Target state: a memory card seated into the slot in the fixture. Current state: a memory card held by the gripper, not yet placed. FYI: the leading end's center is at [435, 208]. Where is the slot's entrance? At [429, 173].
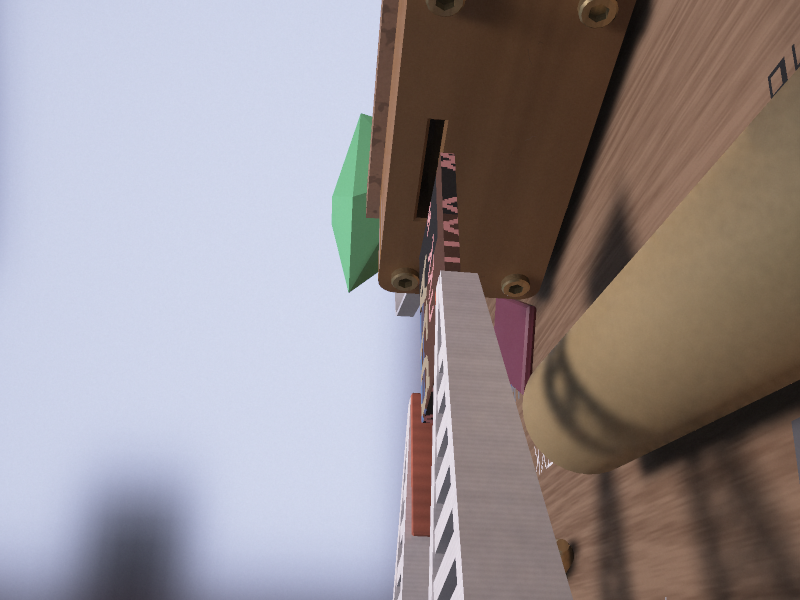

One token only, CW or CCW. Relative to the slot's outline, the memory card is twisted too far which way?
CW
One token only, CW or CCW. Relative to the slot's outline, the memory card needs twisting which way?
CCW
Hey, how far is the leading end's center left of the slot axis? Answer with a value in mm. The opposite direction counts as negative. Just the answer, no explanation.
-1
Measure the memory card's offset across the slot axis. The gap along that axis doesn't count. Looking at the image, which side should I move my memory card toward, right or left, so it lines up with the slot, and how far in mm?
Left, 1 mm
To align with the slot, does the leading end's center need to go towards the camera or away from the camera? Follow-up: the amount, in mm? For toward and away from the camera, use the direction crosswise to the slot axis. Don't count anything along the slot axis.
10 mm away
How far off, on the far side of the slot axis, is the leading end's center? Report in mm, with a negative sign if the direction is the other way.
-10
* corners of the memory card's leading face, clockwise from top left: [440, 151], [454, 152], [431, 257], [419, 256]
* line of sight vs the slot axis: 44.3°
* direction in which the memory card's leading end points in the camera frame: [0.00, -0.79, 0.61]
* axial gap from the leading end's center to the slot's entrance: 18 mm
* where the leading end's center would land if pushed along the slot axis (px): [433, 130]
